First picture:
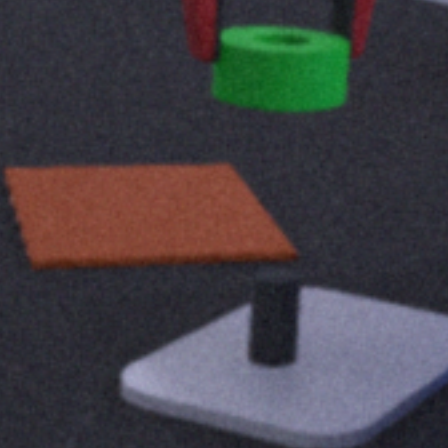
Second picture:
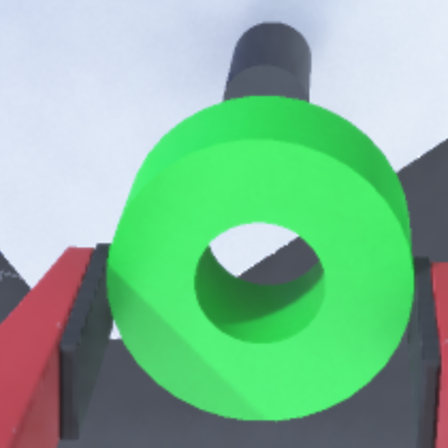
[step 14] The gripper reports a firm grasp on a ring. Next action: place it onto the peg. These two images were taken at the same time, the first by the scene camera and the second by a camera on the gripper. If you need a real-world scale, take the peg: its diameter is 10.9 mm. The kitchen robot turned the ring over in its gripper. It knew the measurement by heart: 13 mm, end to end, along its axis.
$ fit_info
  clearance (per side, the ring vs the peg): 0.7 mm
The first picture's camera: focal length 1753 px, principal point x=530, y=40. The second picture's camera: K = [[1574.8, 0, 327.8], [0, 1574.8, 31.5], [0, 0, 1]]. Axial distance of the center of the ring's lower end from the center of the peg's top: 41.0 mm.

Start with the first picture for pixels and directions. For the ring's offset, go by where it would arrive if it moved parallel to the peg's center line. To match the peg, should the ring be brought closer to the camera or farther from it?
Farther
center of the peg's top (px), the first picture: x=276, y=274
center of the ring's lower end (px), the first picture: x=279, y=96
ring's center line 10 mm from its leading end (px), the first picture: x=281, y=51
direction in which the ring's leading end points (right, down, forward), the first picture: [-0.08, 0.98, 0.18]
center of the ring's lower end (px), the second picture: x=267, y=229
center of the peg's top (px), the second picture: x=265, y=106
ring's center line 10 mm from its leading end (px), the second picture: x=261, y=271
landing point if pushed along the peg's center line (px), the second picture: x=283, y=99
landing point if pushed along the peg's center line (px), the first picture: x=269, y=276
